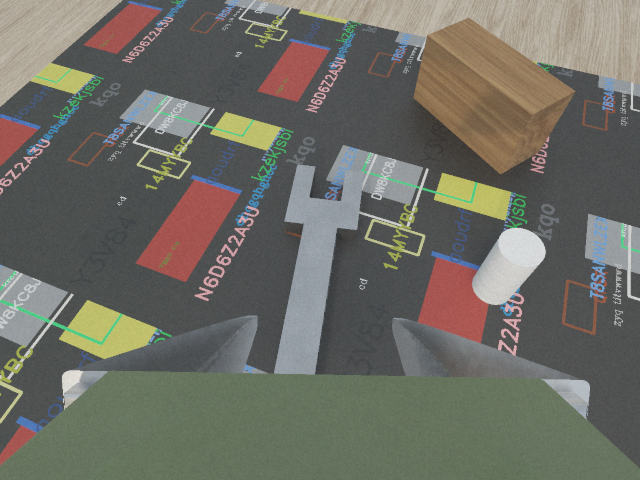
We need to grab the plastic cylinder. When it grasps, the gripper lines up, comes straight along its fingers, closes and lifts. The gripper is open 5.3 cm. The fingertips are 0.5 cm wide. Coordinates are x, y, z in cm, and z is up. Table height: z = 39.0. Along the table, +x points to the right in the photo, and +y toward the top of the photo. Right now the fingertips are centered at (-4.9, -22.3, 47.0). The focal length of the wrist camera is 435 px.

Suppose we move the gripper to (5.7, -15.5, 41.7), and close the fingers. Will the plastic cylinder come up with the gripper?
Yes

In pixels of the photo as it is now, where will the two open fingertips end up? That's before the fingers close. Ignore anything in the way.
(461, 245) and (553, 246)
